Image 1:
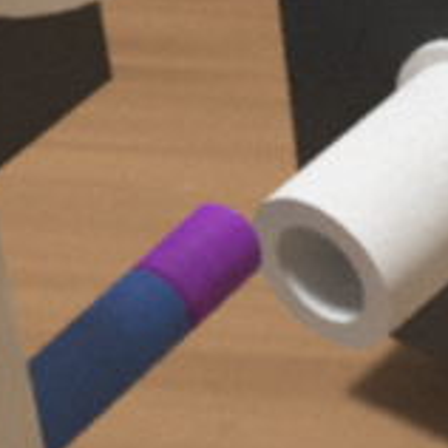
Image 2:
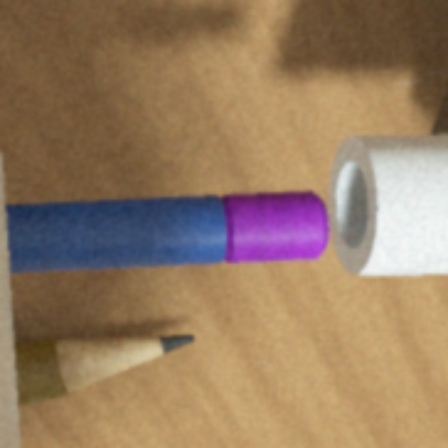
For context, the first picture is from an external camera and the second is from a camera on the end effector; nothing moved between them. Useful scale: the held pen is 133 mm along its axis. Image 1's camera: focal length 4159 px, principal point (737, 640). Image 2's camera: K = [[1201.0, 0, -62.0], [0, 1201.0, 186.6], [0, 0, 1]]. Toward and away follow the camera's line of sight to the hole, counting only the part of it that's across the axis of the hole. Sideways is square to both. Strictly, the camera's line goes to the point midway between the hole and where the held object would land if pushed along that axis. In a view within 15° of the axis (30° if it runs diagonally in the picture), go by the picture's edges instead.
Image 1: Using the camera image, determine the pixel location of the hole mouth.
(320, 274)
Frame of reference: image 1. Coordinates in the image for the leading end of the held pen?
(233, 234)
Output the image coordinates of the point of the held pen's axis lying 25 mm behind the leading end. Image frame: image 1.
(82, 372)
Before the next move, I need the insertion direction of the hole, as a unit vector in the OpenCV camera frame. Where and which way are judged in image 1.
[0.58, -0.59, 0.56]
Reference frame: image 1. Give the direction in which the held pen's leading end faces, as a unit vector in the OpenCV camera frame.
[0.54, -0.61, 0.58]
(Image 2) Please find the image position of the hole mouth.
(352, 205)
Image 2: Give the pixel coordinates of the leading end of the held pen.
(320, 224)
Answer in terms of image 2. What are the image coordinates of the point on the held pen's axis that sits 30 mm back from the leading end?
(89, 235)
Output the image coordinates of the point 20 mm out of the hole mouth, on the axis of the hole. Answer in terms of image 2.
(207, 207)
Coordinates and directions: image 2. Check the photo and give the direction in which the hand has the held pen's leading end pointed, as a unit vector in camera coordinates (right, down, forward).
[1.00, -0.05, -0.02]
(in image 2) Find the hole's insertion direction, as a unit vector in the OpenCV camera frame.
[1.00, -0.01, 0.02]
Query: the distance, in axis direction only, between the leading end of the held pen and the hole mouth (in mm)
7.5 mm
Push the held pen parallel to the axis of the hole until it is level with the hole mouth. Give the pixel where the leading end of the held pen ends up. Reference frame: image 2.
(378, 223)
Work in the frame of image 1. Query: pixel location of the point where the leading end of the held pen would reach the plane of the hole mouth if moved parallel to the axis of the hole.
(279, 196)
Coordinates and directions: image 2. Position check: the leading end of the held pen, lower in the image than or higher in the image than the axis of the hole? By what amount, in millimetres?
Lower, 2.5 mm
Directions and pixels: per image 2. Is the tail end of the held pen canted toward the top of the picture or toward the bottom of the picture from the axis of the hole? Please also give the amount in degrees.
Down, 2 degrees
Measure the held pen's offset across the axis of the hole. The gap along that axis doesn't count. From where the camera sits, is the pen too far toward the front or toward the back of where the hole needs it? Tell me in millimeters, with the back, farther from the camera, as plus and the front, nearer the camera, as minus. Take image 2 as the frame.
-9.4 mm
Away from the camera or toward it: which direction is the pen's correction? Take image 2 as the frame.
Away from the camera.
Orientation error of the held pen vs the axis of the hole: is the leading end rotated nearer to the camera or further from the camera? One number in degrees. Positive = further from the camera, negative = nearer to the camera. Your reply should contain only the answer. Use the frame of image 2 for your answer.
-2
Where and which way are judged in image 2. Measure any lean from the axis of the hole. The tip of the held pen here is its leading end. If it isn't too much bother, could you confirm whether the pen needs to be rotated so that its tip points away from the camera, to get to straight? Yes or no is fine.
Yes
